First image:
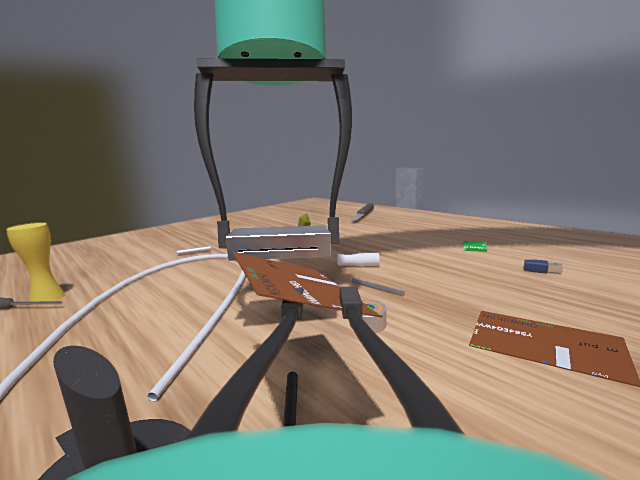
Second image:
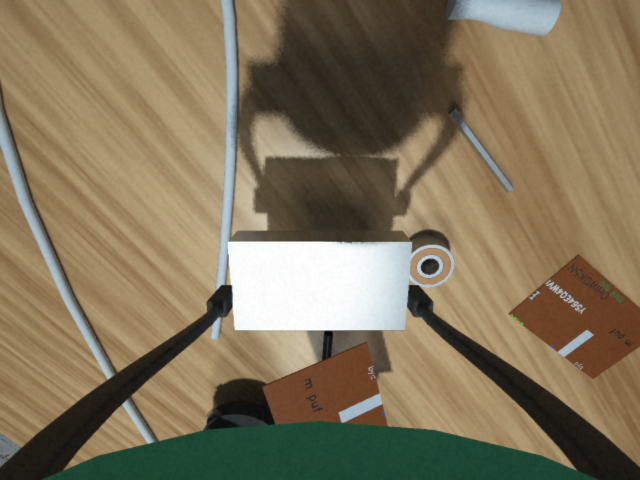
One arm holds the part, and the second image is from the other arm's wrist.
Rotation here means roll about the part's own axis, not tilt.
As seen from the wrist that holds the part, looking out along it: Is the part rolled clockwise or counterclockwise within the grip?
clockwise

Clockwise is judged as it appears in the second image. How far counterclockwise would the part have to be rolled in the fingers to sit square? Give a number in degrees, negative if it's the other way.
-18

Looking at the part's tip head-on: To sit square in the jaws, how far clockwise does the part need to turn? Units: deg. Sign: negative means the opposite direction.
18

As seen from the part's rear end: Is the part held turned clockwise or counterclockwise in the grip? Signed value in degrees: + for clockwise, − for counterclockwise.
18
